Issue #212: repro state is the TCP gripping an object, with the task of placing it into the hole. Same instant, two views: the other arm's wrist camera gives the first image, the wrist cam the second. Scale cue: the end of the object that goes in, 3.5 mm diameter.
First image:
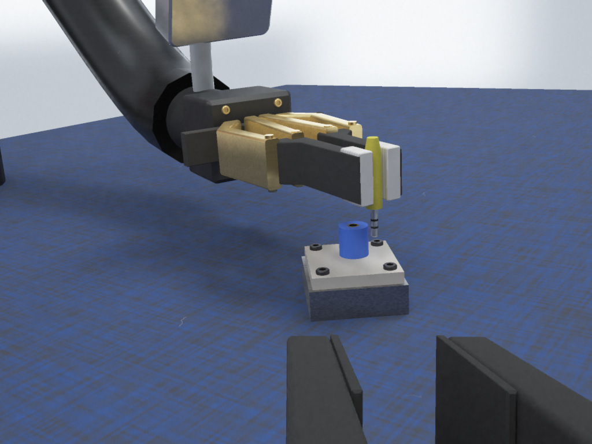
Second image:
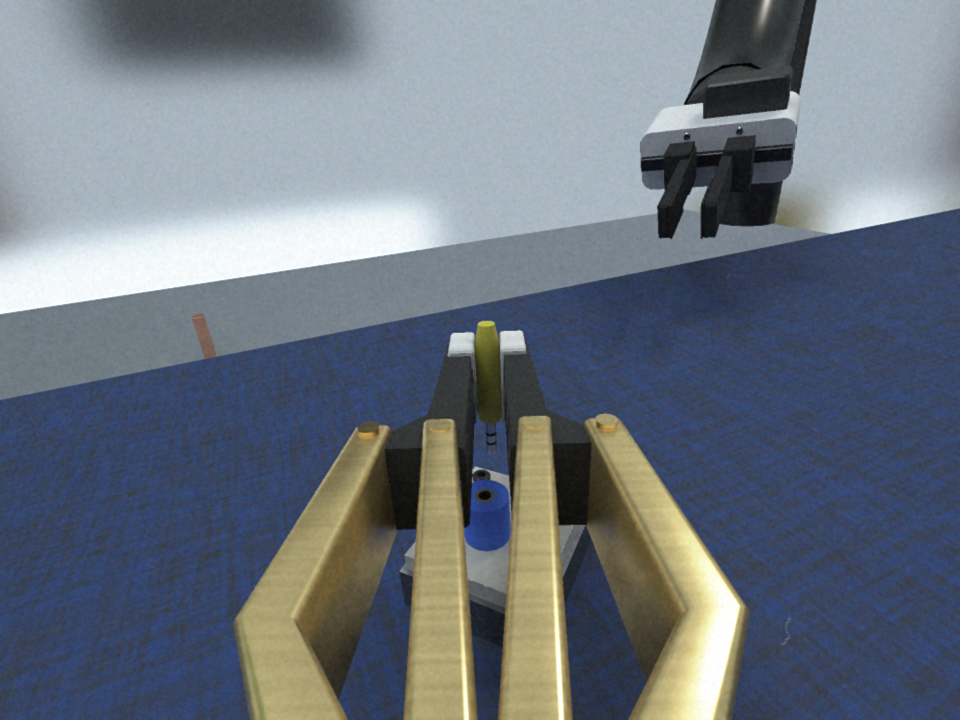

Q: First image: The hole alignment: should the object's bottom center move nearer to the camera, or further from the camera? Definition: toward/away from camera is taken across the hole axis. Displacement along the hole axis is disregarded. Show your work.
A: The first image: bottom at (374, 236), hole at (353, 225)
The second image: bottom at (491, 452), hole at (484, 495)
Let g be the gap along the axis, d the offset away from the first image's camera, and s the offset to the right in the first image
s ≈ 10.1 mm
In the first image it looks -5.3 mm out along the axis: 0.96 g + 0.3 d = -5.3
In the second image it looks 13.7 mm out along the axis: 0.76 g - 0.52 d + 0.4 s = 13.7
Solving: g = 0.2 mm, d = -18.3 mm
=> Further
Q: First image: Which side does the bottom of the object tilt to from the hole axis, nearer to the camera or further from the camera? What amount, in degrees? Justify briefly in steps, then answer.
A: Bottom at (374, 236)
30 mm back along its center line: (373, 173)
If it were straight, that would be at (373, 172)
The difference has a component of 0.3 px nearer to the camera
At about 0.5 px/mm, that's 0.3 / 0.5 = 0.6 mm
Its rear end leans asin(0.6 / 30) = 1° that way, so its bottom points further from the camera
=> 1 degree further
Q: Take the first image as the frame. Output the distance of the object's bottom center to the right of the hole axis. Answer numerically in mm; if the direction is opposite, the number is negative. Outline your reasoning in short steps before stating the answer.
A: Bottom at (374, 236), hole at (353, 225)
Gap along the axis ≈ 0.2 mm
Pushed straight in, it lands at (374, 236)
Its miss has a component of 21.2 px to the right
Scale that way ≈ 2.11 px/mm
Offset = 21.2 / 2.11 = 10.0 mm
=> 10.0
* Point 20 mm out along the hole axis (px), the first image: (351, 185)
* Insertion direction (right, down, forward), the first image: [0.05, 0.96, 0.29]
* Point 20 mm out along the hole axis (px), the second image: (481, 440)
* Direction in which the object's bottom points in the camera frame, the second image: [0.05, 0.91, 0.41]
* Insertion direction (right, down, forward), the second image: [0.06, 0.90, 0.43]
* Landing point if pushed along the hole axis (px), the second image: (491, 453)
